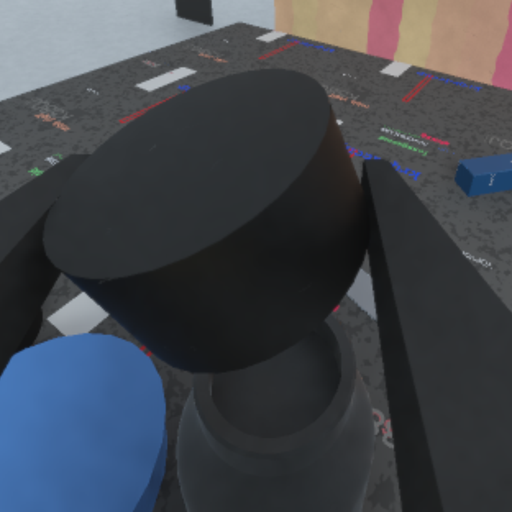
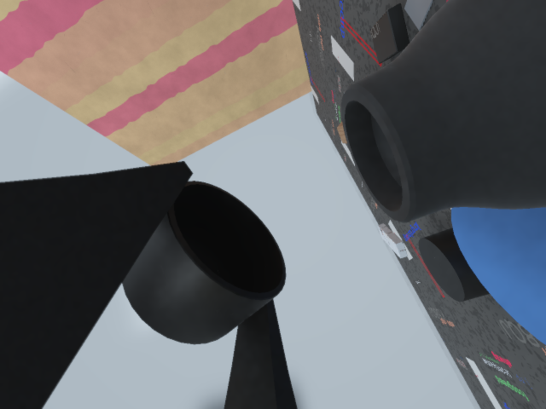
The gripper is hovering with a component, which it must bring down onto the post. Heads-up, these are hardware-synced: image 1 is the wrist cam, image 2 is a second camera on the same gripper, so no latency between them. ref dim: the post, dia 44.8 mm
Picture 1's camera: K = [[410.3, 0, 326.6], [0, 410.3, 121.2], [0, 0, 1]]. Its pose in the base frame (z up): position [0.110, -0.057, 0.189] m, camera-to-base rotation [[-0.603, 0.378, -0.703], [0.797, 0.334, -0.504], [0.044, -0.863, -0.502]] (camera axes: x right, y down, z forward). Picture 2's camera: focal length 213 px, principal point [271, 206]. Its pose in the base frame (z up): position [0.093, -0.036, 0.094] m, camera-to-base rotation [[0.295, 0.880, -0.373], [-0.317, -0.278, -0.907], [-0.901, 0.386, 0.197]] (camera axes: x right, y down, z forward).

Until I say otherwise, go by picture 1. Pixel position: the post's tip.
[276, 361]
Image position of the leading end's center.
[252, 242]
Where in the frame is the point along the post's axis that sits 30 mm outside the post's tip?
[274, 290]
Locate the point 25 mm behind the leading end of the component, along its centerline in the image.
[194, 153]
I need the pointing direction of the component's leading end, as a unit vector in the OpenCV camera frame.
[0.31, 0.78, 0.54]
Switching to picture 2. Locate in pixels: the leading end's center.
[236, 231]
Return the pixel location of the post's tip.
[369, 158]
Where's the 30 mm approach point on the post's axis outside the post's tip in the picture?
[283, 195]
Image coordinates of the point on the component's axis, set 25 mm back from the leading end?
[195, 271]
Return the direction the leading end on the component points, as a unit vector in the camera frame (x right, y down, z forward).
[0.69, -0.66, -0.30]
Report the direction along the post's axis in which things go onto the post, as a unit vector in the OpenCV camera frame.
[0.90, -0.39, -0.20]
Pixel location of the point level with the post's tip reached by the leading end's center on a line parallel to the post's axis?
[377, 173]
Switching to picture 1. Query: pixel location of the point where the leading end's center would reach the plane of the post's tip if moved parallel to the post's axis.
[261, 376]
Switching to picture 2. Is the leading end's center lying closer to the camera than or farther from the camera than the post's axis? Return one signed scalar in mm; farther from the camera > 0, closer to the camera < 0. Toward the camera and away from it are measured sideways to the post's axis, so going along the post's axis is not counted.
-1.6
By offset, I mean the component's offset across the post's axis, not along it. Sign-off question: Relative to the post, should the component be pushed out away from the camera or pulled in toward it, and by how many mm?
Out away from the camera, 1.6 mm
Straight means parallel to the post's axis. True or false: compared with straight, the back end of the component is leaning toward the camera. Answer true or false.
false
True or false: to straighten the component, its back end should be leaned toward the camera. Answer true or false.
true
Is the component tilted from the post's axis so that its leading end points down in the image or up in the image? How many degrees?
up, 20 degrees
